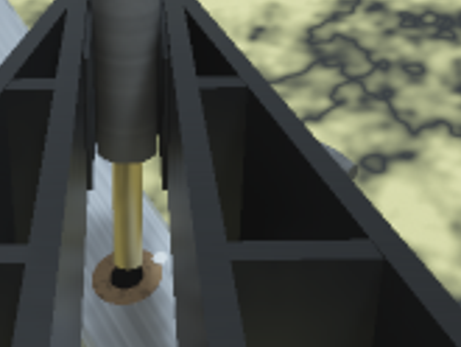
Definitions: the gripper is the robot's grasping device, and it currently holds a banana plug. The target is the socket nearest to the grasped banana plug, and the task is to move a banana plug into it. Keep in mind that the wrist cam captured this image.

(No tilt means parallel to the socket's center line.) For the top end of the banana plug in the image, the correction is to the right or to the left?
left
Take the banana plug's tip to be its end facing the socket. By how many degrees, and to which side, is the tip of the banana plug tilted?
12° to the left
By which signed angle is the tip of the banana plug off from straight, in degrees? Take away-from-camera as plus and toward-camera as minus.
-11°
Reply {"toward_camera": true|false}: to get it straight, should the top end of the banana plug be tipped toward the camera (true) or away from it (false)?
{"toward_camera": true}
